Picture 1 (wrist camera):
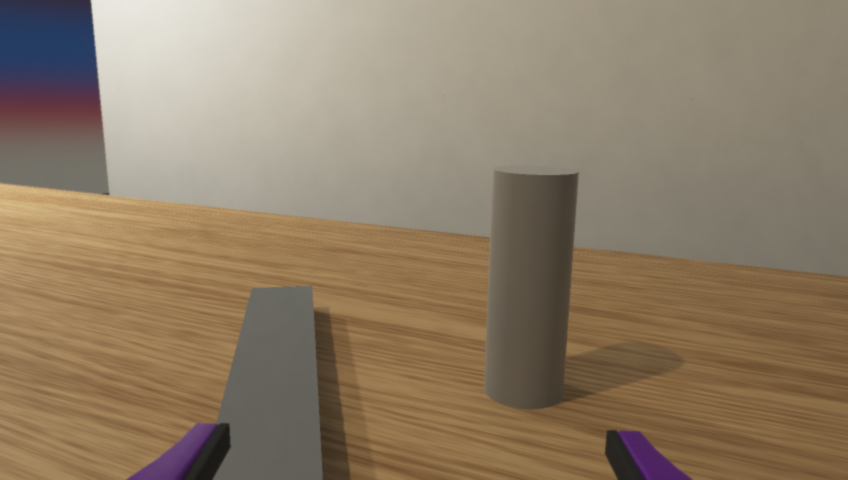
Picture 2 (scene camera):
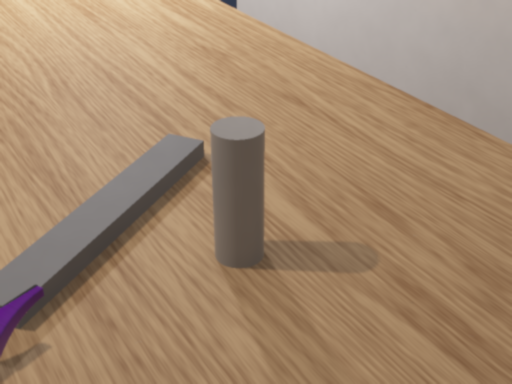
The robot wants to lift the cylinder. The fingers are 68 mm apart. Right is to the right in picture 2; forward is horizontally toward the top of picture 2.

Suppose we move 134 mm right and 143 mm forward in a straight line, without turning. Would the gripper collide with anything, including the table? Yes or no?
Yes
